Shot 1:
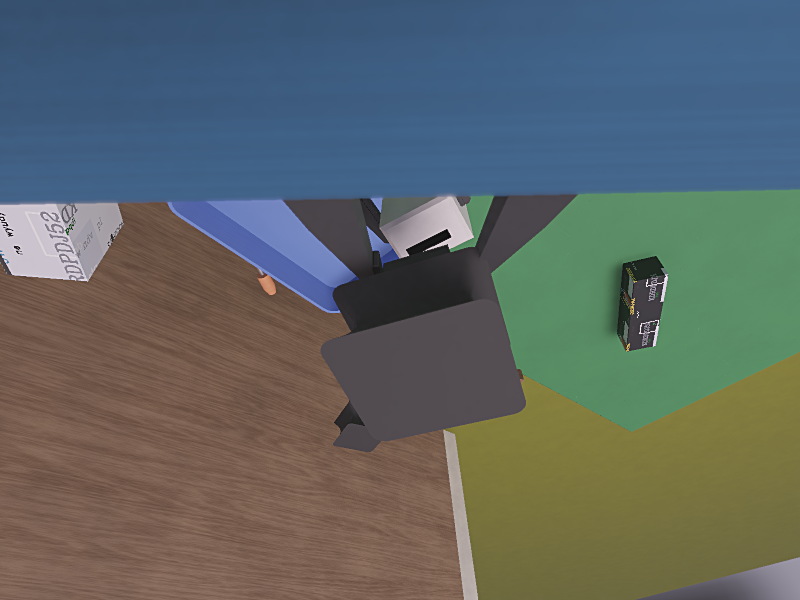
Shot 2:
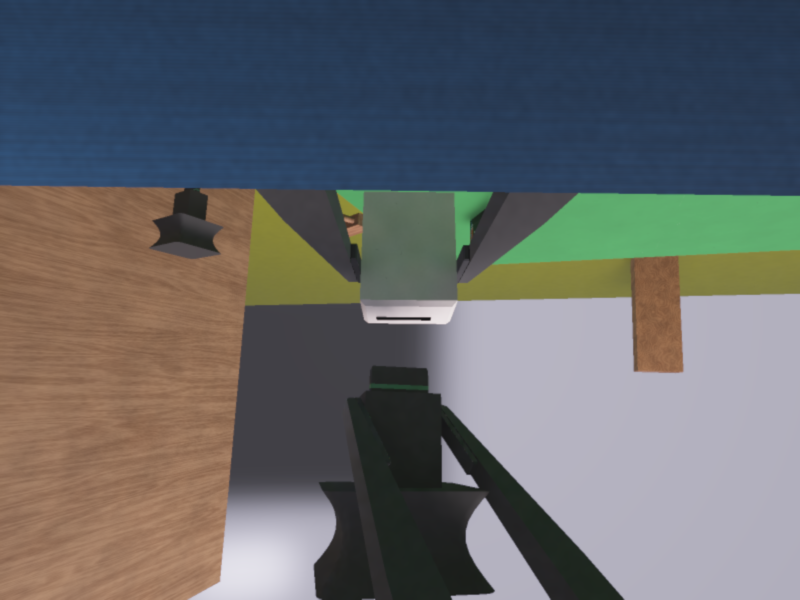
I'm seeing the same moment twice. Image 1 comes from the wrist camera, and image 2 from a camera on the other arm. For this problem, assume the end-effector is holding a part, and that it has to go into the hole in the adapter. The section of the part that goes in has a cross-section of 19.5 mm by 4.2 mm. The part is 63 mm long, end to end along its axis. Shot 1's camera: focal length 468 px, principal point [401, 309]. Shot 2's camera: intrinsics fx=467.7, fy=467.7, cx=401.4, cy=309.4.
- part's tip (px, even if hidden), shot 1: [422, 260]
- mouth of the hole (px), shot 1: [428, 243]
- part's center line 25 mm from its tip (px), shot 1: [424, 298]
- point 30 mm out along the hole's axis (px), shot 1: [431, 282]
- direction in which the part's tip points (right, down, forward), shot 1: [0.01, -0.61, 0.79]
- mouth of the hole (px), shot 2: [403, 318]
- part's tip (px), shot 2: [399, 367]
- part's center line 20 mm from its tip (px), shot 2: [398, 428]
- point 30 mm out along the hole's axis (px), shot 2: [403, 402]
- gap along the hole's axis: 18.7 mm
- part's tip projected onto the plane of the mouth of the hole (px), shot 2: [399, 315]
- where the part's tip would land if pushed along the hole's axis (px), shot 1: [420, 237]
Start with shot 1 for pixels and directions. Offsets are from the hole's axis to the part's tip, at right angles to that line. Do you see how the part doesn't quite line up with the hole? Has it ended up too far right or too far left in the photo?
It's ended up too far left.
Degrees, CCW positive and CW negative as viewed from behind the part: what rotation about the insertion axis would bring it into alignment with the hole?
11°
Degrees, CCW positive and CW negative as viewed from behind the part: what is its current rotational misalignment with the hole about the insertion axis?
-11°
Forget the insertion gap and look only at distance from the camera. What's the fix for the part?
Move it away from the camera.
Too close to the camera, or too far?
Too close.
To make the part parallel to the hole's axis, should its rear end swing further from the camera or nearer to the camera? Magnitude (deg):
1° nearer
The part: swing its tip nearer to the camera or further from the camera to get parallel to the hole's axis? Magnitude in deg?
1° further
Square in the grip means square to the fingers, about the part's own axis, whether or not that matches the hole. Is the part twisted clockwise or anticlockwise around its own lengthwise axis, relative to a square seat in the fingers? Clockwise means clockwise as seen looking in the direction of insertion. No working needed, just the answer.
anticlockwise
